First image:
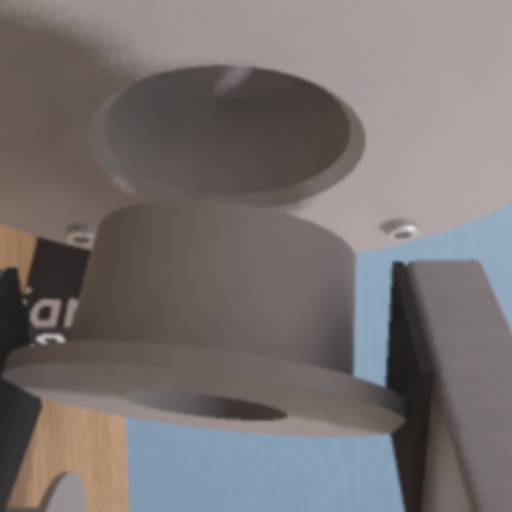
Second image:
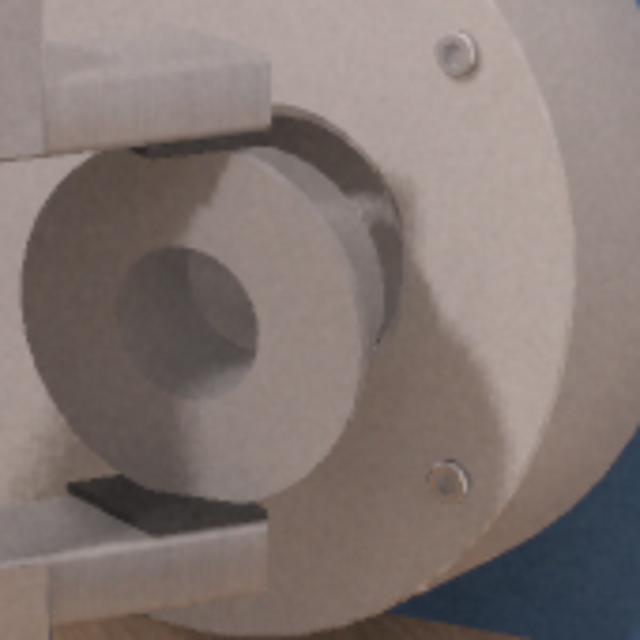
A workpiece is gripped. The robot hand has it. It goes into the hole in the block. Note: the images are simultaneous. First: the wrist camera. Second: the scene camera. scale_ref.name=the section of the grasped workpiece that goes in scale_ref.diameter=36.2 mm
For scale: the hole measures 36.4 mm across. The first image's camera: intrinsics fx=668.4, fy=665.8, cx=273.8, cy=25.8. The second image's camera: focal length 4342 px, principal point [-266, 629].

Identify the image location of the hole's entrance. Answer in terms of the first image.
[228, 149]
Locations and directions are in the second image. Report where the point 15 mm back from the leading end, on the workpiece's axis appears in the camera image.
[202, 313]
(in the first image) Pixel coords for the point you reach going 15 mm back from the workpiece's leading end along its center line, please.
[210, 369]
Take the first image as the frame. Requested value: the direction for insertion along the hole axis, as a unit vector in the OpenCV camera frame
[-0.01, -0.75, 0.66]
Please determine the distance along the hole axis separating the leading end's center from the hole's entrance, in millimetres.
13.2 mm
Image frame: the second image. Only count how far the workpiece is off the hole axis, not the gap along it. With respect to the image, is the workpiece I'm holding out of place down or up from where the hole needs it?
down
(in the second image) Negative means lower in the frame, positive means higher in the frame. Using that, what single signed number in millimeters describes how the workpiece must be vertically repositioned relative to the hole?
+2.2 mm
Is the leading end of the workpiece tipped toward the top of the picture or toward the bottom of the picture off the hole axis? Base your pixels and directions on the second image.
Up
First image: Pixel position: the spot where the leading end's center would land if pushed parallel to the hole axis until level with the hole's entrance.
[229, 167]
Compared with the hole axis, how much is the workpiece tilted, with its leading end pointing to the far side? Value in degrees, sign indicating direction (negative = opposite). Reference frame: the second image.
+1
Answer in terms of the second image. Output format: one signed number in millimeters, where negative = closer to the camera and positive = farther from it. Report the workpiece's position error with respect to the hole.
-4.9
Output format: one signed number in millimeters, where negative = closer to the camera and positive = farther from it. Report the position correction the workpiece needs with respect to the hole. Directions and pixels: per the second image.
4.9
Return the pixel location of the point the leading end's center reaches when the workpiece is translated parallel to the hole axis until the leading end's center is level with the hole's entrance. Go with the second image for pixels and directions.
[311, 258]
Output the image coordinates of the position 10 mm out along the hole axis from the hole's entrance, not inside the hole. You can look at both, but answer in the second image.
[235, 267]
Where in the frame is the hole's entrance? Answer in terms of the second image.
[276, 253]
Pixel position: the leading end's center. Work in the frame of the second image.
[257, 277]
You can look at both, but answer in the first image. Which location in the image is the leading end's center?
[226, 251]
